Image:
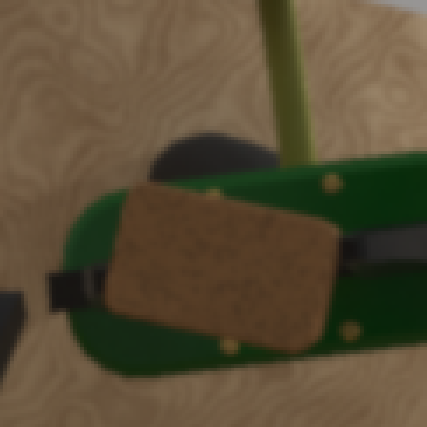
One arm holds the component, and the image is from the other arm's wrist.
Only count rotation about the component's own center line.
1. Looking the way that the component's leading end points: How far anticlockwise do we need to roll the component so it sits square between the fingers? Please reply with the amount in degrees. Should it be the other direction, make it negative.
-19
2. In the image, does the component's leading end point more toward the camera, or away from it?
Toward
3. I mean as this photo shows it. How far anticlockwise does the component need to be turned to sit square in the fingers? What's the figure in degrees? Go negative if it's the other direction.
19
